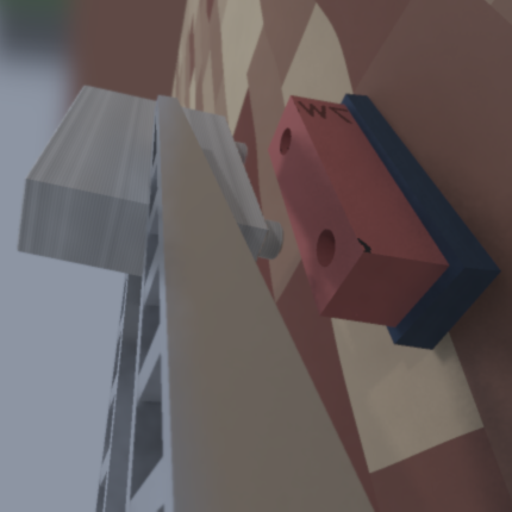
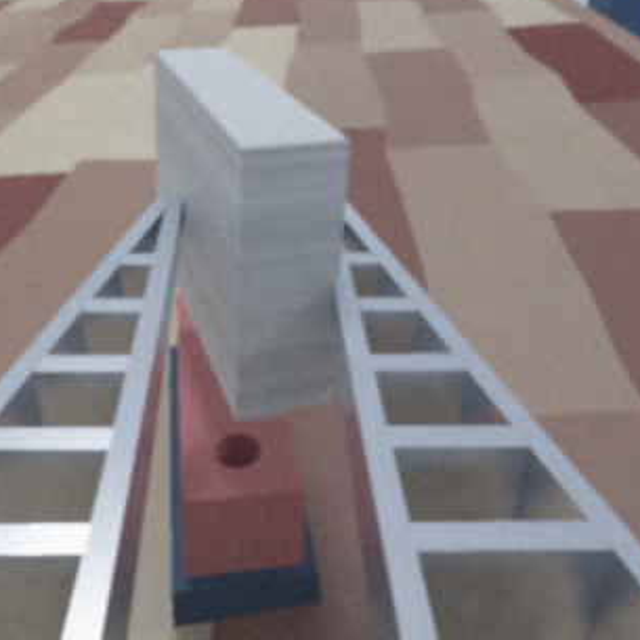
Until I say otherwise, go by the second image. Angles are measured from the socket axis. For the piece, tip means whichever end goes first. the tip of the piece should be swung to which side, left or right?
right
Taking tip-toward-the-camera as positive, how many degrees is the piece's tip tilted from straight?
2 degrees
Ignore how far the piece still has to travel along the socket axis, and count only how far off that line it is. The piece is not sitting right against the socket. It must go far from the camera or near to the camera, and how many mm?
Far from the camera, by 4.9 mm.
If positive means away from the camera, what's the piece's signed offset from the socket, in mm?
-4.9 mm
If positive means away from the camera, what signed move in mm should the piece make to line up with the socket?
+4.9 mm
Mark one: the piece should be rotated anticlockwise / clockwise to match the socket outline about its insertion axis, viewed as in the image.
clockwise
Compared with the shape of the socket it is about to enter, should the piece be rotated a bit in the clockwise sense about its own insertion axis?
Yes
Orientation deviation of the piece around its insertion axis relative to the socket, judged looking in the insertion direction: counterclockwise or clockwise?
counterclockwise
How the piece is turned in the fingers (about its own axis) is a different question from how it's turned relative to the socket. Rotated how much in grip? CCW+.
+18°
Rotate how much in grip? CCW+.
-18°
